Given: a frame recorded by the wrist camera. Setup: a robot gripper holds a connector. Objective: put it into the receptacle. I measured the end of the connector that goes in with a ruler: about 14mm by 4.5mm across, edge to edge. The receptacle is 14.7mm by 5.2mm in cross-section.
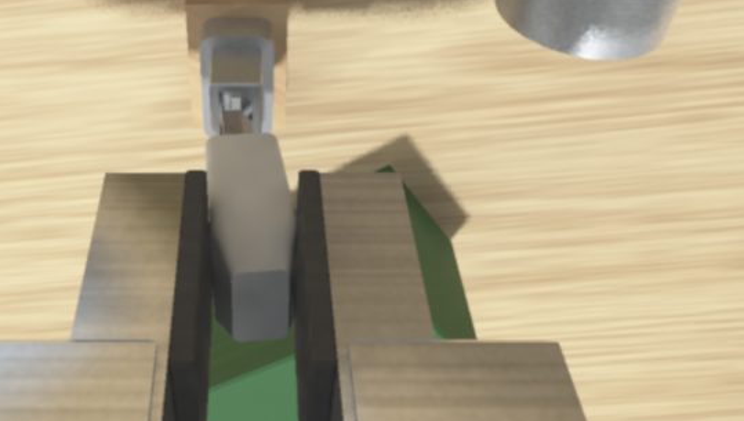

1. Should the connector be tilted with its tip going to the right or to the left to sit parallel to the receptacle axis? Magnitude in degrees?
5° right

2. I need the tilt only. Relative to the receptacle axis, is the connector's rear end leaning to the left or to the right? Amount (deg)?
5° right

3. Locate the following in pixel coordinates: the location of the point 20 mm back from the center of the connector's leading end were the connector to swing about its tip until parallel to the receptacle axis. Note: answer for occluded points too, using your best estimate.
(234, 248)

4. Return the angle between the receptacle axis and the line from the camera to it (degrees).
40

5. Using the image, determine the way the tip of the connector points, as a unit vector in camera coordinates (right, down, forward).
[-0.09, -0.49, 0.87]

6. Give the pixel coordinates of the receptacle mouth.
(236, 128)

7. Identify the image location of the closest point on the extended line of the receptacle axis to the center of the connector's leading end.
(235, 149)

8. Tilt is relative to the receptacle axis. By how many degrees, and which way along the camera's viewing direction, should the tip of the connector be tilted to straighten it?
10° toward the camera

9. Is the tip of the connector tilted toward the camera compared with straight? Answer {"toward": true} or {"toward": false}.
{"toward": false}

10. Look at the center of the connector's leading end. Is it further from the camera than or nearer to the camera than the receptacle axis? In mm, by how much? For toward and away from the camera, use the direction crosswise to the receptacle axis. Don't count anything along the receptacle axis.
0 mm

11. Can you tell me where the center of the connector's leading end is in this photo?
(237, 149)

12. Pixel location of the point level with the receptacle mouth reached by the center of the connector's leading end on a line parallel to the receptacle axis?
(237, 128)
